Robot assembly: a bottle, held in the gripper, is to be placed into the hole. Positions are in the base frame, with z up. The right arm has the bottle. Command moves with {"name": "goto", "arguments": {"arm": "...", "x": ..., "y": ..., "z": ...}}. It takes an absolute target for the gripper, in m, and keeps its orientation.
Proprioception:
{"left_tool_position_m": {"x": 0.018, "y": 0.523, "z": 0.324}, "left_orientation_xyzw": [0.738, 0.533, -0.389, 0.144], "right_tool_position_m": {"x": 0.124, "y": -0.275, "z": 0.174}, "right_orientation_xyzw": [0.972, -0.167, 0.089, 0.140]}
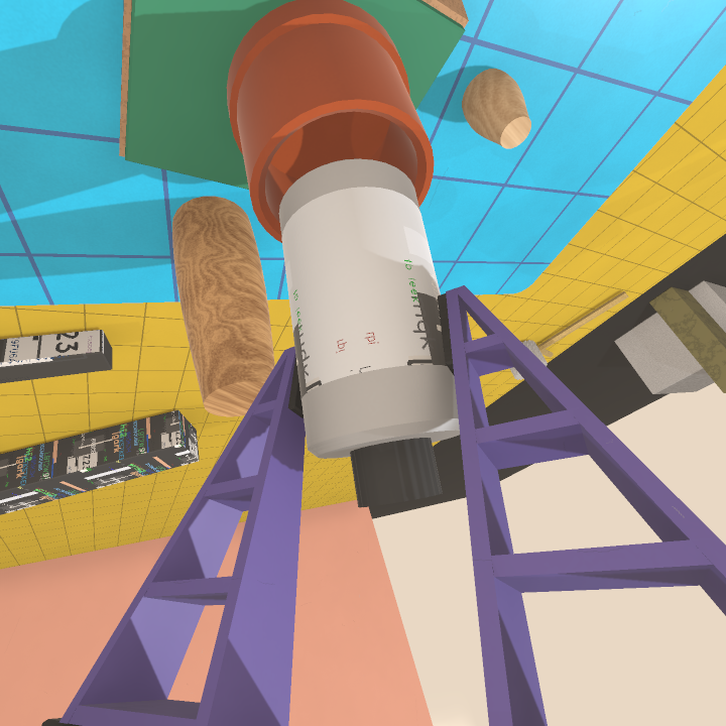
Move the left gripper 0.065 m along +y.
{"name": "goto", "arguments": {"arm": "left", "x": 0.018, "y": 0.588, "z": 0.324}}
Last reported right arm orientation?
[0.972, -0.167, 0.089, 0.140]
